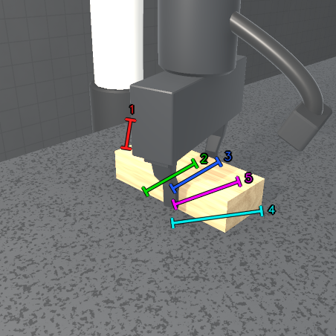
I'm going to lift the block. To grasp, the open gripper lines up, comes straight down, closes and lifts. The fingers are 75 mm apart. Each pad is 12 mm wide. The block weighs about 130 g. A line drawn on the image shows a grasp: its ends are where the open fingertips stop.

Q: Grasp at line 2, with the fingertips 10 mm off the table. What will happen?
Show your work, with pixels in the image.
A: Open fingertips: (145, 191) and (194, 163)
Way in: clear.
The fingers overlap it by 19 mm from their tips.
Width at the pads: 54 mm
Once gripped, the pads press on it about 5° from head-on.
Weight: about 130 g
Center of mass: (186, 178), 17 mm horizontally from the middle of where it's gripped
The pads can hold that.
Answer: It's held firmly, and lifts cleanly.
